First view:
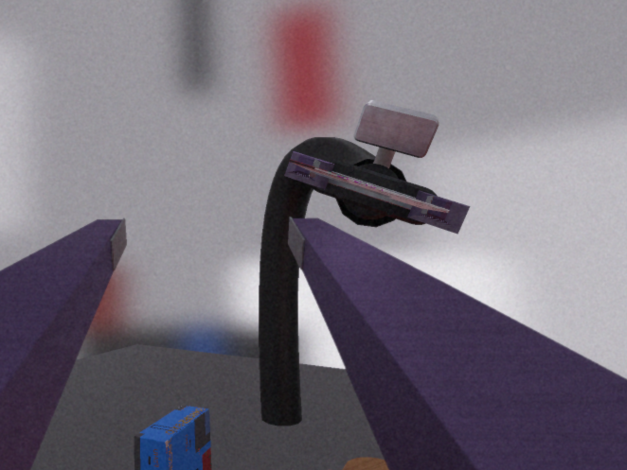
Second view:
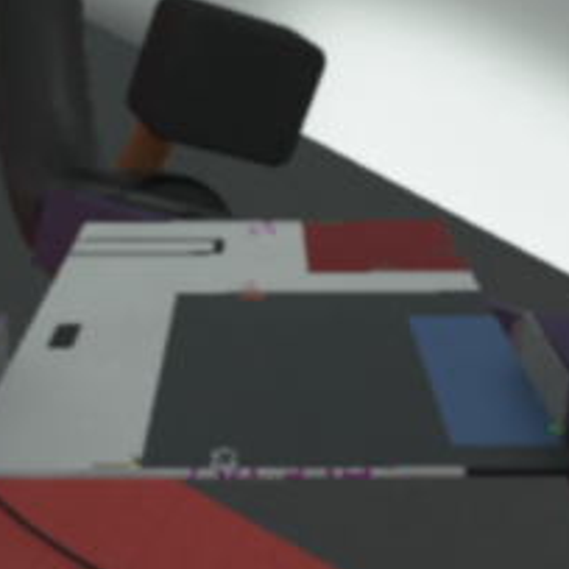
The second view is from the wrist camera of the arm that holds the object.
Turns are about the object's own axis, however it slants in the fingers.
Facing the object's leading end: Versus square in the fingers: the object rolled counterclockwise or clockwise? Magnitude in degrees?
0 deg
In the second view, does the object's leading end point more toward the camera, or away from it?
Away
